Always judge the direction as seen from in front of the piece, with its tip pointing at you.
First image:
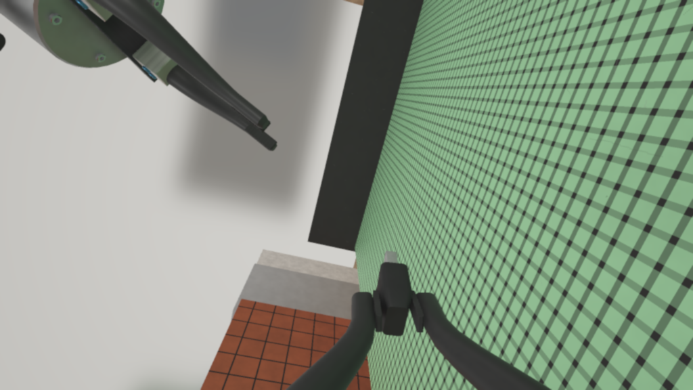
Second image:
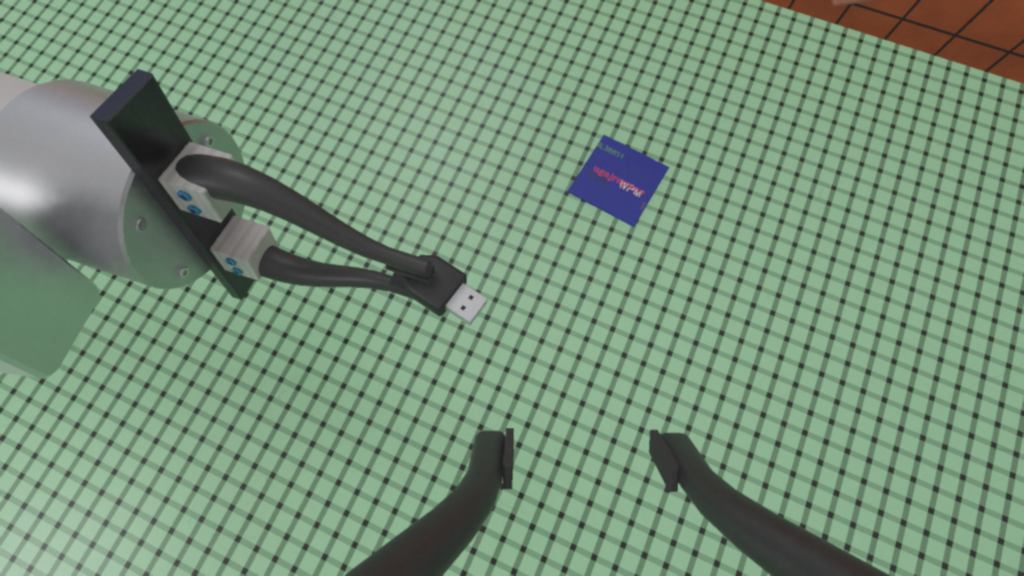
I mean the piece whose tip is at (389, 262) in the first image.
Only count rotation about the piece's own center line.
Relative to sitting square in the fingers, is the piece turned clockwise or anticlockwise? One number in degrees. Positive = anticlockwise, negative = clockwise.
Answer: 6

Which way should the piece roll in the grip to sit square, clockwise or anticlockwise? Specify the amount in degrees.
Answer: 6 deg clockwise
